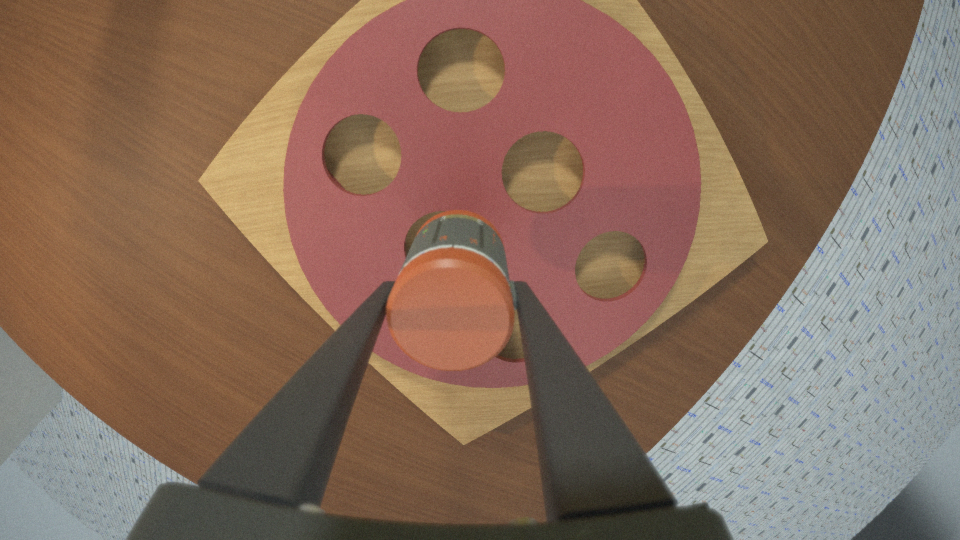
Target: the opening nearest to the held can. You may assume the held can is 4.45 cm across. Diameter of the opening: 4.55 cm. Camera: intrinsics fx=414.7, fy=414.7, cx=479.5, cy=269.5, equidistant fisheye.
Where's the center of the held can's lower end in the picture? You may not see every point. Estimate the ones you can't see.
[458, 253]
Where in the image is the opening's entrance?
[443, 249]
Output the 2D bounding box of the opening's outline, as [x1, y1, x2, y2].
[404, 211, 483, 286]
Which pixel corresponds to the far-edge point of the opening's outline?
[437, 285]
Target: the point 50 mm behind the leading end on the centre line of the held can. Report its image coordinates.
[452, 300]
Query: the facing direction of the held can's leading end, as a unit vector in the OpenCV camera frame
[0.00, -0.39, 0.92]
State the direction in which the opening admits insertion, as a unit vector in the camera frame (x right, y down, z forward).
[0.00, -0.39, 0.92]
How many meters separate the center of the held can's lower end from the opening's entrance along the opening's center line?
0.0323 m
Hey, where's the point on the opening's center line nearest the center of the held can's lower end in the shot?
[438, 272]
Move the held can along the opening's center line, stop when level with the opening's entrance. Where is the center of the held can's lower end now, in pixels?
[461, 232]
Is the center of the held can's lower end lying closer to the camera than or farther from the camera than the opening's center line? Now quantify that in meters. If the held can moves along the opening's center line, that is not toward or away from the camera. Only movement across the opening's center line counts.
Closer, 0.0119 m
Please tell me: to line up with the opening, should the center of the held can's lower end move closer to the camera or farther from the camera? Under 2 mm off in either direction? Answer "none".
Farther
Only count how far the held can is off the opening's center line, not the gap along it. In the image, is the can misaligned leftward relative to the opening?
No
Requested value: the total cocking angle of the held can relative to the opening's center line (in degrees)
0°
